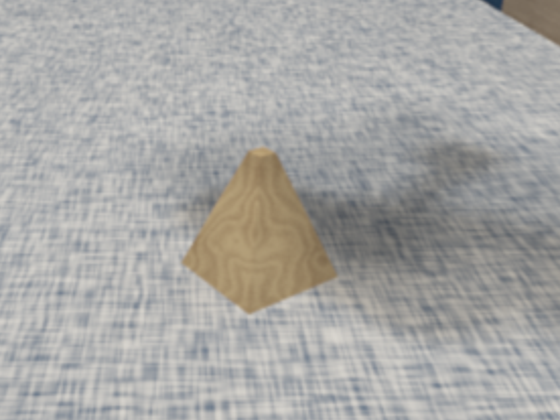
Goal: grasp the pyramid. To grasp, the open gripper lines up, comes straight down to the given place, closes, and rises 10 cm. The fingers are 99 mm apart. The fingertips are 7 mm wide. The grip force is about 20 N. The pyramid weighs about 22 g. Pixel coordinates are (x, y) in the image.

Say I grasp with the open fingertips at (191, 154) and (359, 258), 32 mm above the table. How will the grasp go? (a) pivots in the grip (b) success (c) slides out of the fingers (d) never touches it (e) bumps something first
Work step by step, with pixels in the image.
Way in: clear.
The fingers overlap it by 17 mm from their tips.
Width at the pads: 19 mm
Once gripped, the pads press on it about 20° from head-on.
Weight: about 22 g
Center of mass: (259, 236), 1 mm horizontally from the middle of where it's gripped
The pads can hold that.
Answer: b
